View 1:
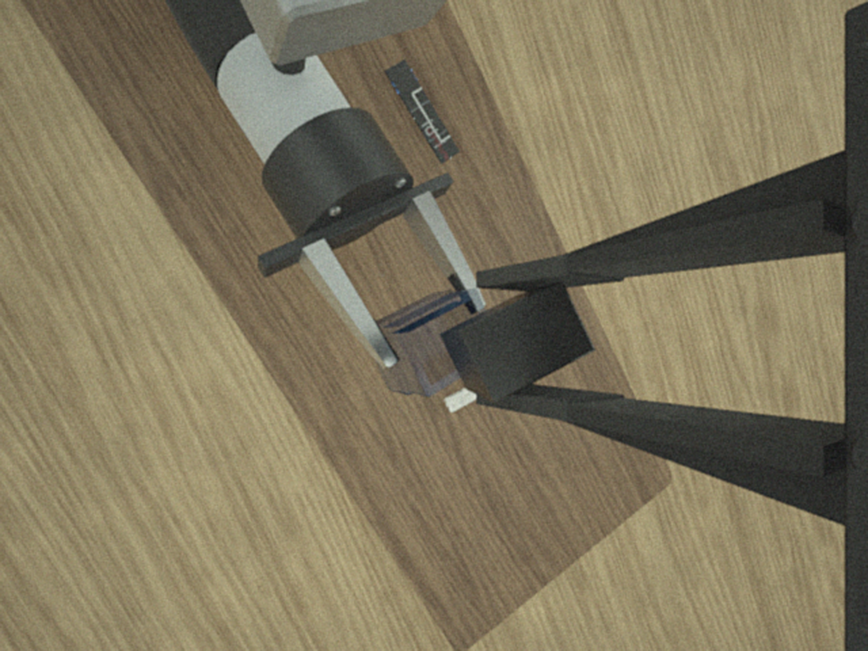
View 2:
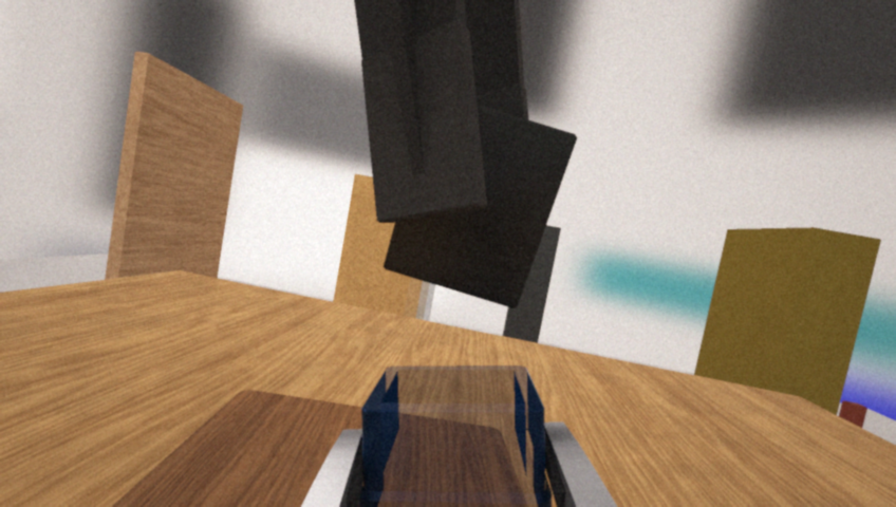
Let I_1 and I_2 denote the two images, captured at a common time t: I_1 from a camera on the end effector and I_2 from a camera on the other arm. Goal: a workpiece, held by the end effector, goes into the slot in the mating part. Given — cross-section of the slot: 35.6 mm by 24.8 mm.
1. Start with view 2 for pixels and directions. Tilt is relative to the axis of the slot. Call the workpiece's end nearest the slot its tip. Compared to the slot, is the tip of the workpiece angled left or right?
Left.
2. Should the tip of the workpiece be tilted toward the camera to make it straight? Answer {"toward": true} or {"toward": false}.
{"toward": true}
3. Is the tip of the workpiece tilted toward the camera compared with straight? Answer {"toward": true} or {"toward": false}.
{"toward": false}
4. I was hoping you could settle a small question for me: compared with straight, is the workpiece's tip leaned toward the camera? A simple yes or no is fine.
No
